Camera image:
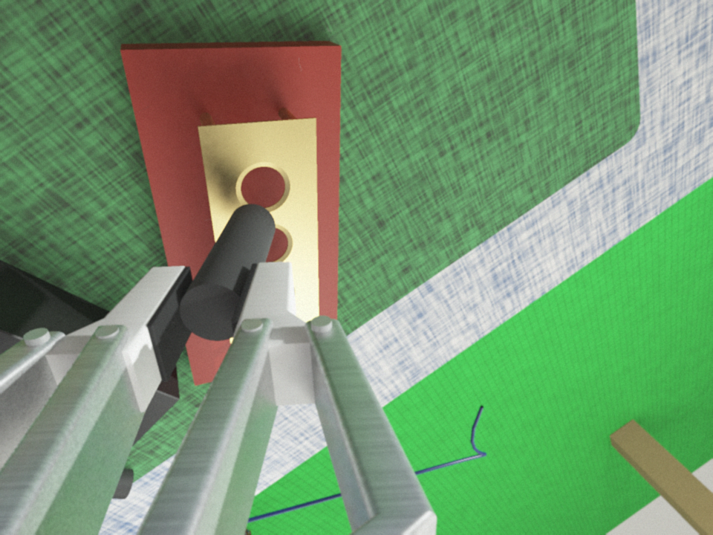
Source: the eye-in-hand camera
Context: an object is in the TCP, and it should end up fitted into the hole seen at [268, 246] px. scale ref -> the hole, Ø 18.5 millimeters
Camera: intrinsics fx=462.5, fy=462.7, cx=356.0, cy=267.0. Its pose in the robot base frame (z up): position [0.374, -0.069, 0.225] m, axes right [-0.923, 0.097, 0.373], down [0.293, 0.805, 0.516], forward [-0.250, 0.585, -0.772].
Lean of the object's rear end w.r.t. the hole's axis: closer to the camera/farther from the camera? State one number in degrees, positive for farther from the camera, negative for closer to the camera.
-13

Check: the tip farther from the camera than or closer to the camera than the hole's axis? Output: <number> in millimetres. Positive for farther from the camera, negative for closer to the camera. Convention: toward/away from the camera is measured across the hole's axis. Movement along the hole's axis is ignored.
-18.8

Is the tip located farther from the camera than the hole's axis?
no

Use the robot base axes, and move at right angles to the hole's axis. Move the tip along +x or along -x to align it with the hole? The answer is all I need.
-x

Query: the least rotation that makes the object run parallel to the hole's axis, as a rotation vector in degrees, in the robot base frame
[-10, -18, 0]

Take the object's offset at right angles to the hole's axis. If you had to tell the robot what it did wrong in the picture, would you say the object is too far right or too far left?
I'd say it's too far left.

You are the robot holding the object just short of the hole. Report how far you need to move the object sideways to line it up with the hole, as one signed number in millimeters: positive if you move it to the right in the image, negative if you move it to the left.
+2.3 mm

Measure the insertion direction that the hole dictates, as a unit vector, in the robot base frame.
[0.00, 0.00, -1.00]

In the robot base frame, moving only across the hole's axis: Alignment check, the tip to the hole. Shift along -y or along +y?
+y

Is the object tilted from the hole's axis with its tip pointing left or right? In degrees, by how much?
right, 17 deg

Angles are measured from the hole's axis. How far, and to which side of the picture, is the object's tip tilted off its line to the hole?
17° to the right

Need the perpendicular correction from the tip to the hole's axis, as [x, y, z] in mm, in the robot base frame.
[-5.1, 18.2, 0.0]
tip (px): (252, 225)
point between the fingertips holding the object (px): (225, 289)
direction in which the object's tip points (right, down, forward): [-0.04, -0.44, 0.90]
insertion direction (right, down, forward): [-0.37, -0.52, 0.77]
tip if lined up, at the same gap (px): (274, 258)
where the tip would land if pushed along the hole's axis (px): (247, 213)
